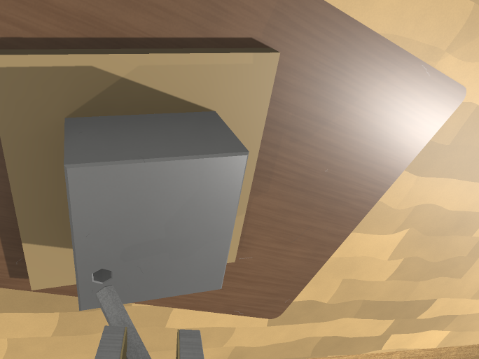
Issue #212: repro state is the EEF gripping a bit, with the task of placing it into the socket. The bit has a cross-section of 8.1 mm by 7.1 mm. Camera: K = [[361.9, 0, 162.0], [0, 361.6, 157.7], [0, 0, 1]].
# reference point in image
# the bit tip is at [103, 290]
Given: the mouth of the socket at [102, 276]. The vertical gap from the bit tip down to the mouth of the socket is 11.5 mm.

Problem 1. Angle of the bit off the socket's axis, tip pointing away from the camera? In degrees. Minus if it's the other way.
-18
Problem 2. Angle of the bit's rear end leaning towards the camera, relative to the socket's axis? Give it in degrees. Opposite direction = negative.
-18
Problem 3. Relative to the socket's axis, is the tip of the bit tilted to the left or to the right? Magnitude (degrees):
Left, 20°
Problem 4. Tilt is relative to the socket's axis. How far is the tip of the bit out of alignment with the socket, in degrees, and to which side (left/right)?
20 degrees, left
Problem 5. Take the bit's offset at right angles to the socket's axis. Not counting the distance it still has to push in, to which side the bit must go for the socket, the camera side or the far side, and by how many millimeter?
To the far side, 5.3 mm.
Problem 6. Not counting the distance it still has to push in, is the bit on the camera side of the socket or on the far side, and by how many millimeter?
On the camera side, 5.3 mm.
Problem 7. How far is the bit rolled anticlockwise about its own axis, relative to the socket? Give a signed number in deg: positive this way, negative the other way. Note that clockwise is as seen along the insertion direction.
0
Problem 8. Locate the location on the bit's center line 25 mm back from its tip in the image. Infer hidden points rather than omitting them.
[134, 352]
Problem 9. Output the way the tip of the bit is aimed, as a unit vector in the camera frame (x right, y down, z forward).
[-0.52, -0.67, 0.52]
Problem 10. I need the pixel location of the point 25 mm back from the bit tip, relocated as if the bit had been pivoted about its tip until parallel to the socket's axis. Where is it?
[110, 352]
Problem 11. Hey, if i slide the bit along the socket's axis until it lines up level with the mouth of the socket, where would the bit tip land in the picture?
[101, 267]
